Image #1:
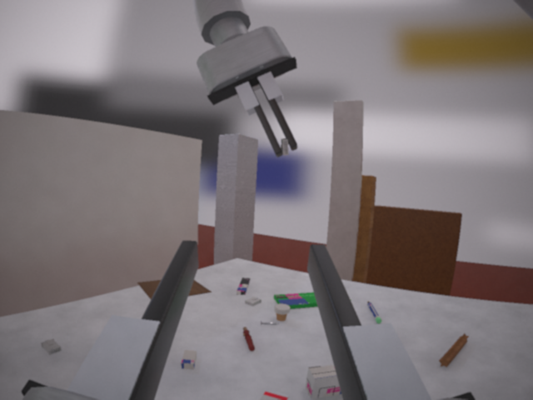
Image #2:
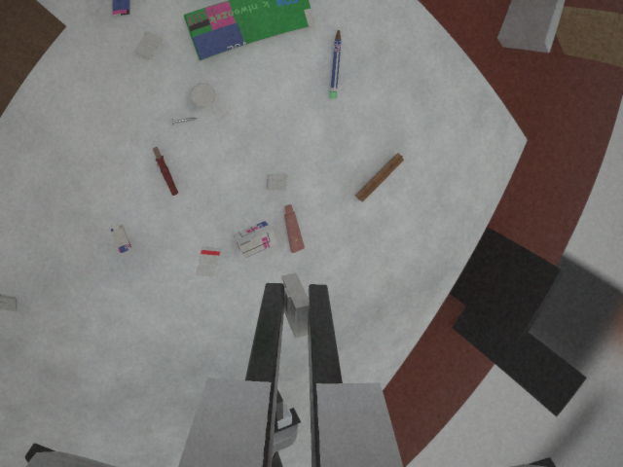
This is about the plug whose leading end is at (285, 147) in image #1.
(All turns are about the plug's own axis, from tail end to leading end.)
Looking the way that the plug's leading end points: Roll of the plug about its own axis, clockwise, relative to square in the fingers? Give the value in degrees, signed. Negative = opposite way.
-20
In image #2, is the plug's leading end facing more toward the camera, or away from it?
away
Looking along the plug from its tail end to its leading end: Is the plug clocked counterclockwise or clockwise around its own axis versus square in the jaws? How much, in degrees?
20° counterclockwise
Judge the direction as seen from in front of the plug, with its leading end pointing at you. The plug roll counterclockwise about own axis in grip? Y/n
no
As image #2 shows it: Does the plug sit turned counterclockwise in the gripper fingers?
yes
